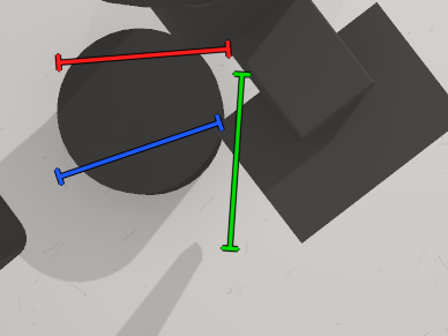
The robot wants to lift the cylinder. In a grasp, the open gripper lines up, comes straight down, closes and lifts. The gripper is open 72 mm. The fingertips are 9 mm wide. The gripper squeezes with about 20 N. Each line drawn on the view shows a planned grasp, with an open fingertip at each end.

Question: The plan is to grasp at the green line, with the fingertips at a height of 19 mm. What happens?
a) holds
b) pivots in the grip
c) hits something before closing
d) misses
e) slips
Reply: d
